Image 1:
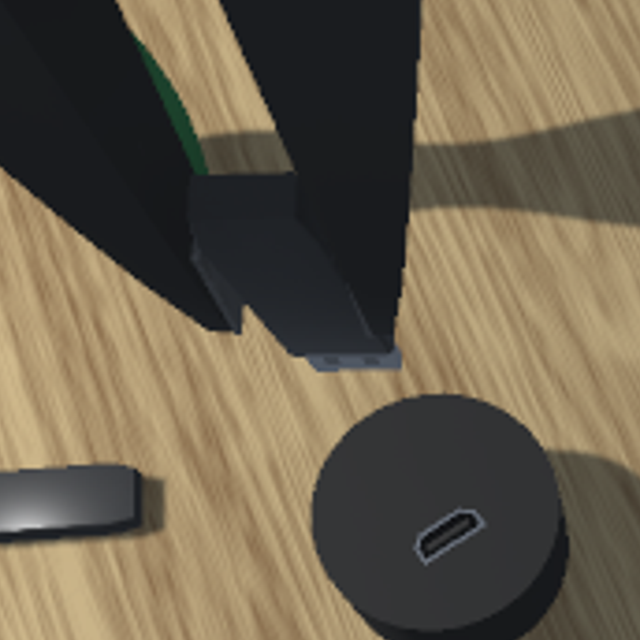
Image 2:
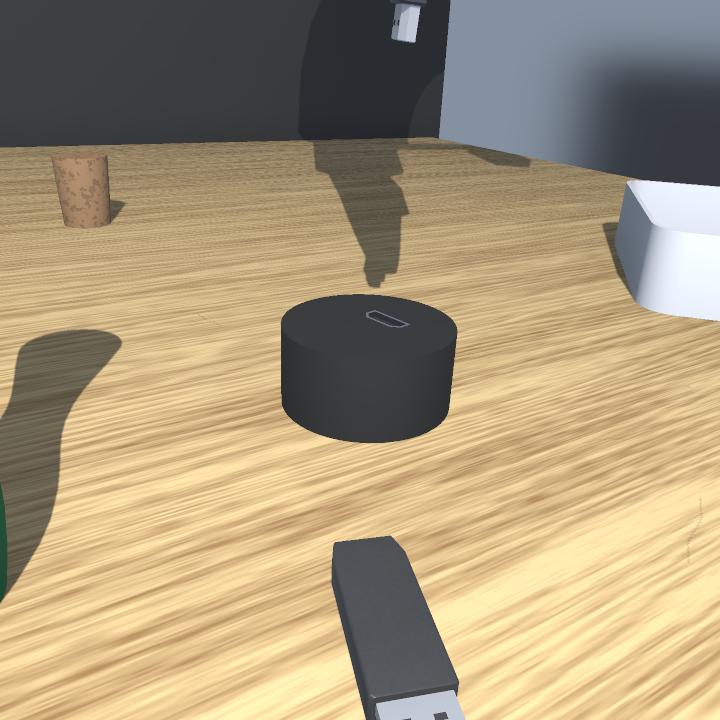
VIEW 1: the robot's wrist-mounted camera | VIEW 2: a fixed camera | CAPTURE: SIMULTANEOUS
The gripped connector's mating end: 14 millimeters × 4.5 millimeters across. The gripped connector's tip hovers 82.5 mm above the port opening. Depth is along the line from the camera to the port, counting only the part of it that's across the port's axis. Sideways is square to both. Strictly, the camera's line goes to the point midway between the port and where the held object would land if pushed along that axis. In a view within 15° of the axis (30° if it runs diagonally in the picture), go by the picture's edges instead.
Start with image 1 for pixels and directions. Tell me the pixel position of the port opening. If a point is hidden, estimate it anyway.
[447, 533]
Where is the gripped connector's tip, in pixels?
[359, 357]
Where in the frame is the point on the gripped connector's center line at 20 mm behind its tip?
[319, 303]
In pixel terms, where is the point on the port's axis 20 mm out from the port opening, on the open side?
[431, 500]
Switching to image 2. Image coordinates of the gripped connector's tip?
[402, 40]
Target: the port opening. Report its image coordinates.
[385, 319]
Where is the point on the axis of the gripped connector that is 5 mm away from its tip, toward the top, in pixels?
[404, 20]
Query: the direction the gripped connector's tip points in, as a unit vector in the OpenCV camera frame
[-0.13, 0.89, 0.44]
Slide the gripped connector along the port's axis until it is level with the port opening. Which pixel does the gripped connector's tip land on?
[385, 319]
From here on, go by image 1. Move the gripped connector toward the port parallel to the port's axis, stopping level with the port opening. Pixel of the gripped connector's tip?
[447, 533]
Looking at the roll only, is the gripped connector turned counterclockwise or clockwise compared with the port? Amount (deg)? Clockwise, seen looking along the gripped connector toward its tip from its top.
35° clockwise
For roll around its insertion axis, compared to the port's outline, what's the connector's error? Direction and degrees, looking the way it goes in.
Clockwise 35°
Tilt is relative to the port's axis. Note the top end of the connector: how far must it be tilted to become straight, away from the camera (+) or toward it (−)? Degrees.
3°
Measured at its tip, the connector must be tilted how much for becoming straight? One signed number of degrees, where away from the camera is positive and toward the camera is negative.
-3°
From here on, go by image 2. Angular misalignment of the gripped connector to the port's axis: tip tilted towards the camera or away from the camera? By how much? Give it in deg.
2° away
